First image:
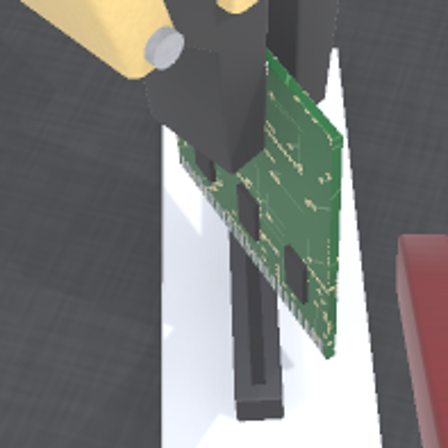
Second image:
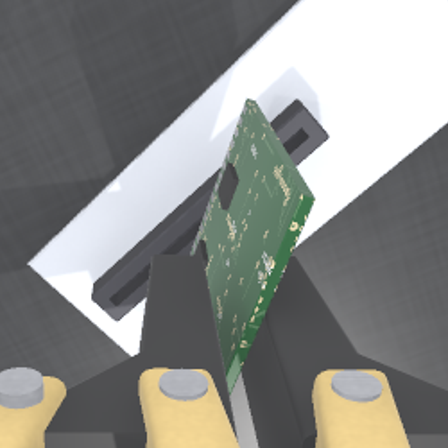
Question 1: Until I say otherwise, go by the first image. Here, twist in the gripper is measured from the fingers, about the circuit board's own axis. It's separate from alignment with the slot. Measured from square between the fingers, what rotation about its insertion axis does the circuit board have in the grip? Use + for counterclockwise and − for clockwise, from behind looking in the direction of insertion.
-16°

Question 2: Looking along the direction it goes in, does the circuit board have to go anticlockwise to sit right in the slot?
No
